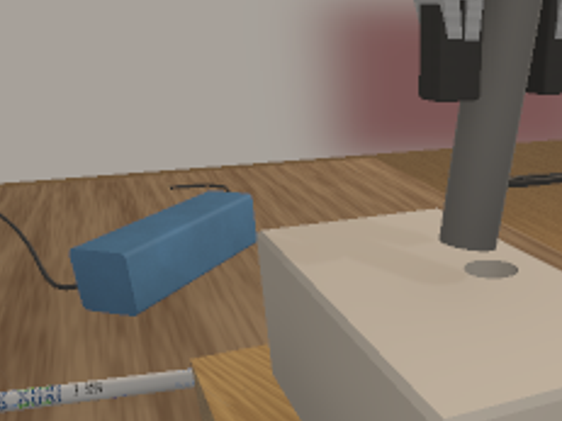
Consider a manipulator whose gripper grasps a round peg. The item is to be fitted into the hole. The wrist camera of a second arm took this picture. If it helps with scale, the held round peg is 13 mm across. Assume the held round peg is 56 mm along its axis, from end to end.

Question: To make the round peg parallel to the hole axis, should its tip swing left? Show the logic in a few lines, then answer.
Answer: Tip at [467, 243]
30 mm back along its center line: [491, 100]
If it were straight, that would be at [473, 100]
The difference has a component of 18.4 px right
At about 4.9 px/mm, that's 18.4 / 4.9 = 3.8 mm
Its tail end leans asin(3.8 / 30) = 7° that way, so its tip points left
Answer: no
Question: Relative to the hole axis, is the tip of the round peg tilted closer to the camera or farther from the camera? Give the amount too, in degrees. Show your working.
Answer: If it were straight, the round peg would be seen about 73° from end-on
It's seen about 78° from end-on
Its tail end leans 78 - 73 = 5° farther from the camera, so its tip points closer to the camera
Answer: closer, 5°
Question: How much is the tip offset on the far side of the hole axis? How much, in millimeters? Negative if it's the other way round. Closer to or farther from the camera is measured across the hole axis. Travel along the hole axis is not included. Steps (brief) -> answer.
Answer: Tip at [467, 243], hole at [490, 268]
Gap along the axis ≈ 9.1 mm
Pushed straight in, it lands at [466, 281]
Its miss has a component of 14.1 px closer to the camera
Scale that way ≈ 1.47 px/mm
Offset = 14.1 / 1.47 = 9.6 mm
Answer: -9.6
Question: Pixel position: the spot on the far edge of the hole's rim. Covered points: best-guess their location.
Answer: [490, 259]
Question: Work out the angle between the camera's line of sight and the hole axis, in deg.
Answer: 70°
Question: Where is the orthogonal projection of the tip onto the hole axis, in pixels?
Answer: [492, 232]
